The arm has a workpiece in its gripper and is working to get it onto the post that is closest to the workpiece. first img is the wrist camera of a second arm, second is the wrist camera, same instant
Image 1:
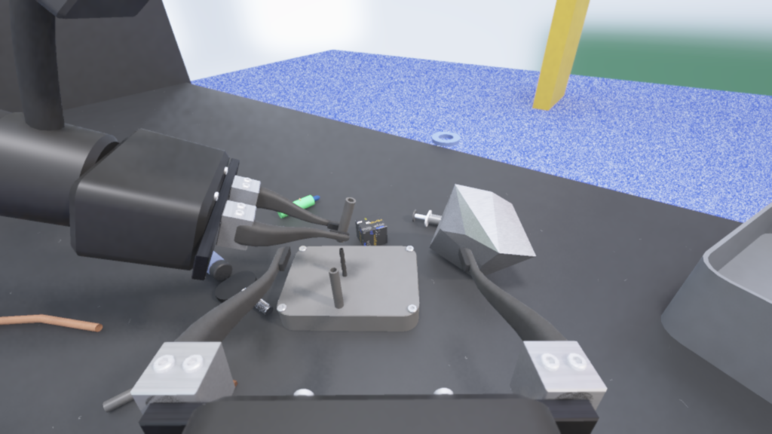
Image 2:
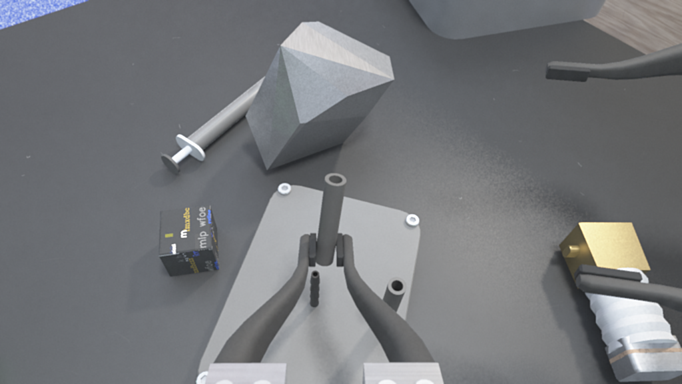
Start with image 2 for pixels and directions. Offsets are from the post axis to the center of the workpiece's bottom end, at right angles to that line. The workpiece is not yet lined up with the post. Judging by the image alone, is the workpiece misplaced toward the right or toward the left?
Toward the right
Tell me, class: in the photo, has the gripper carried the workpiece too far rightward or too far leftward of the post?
It has carried it too far rightward.
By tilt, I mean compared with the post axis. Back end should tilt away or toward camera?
toward
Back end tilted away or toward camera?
away
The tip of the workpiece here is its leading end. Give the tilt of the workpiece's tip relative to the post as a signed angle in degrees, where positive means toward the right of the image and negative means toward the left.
-3.6°
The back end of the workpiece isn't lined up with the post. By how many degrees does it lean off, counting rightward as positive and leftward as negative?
+3.6°
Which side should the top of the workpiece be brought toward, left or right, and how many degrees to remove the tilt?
Left, 3.6°
